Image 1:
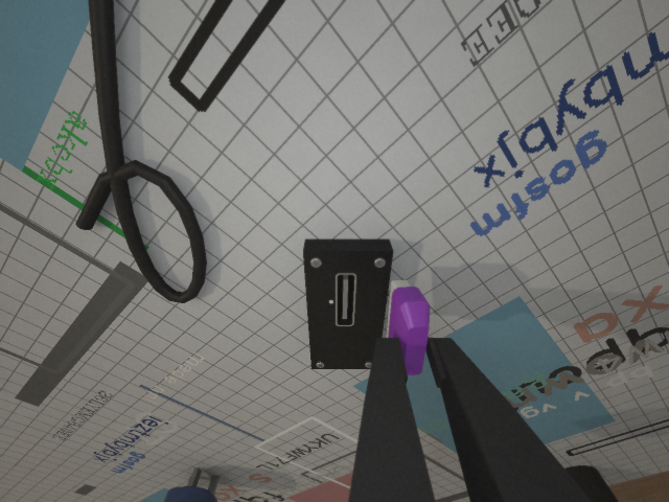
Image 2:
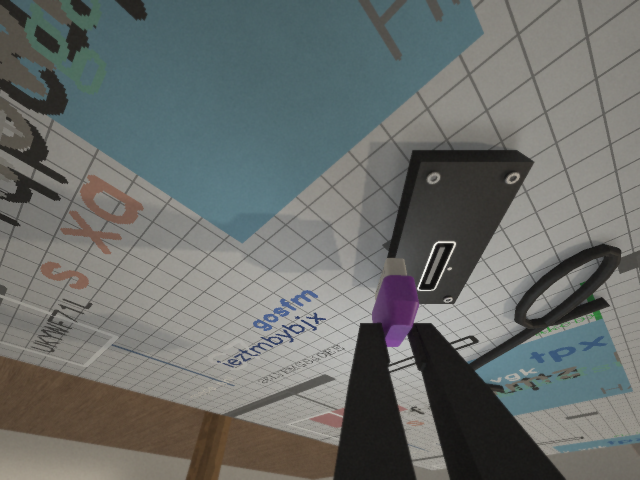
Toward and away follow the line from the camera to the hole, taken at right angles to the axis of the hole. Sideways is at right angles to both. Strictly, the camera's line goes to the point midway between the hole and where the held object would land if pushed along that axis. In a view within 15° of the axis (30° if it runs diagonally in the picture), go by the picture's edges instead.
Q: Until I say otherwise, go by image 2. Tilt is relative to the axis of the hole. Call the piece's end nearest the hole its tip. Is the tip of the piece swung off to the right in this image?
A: Yes.
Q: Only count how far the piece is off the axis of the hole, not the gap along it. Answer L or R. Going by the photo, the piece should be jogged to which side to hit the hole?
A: R
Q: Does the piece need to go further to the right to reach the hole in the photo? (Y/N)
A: Y
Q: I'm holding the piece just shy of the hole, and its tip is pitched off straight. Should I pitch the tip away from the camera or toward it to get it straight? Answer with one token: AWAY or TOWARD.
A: AWAY
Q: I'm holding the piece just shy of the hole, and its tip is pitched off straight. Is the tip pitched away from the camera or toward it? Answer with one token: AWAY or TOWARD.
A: TOWARD
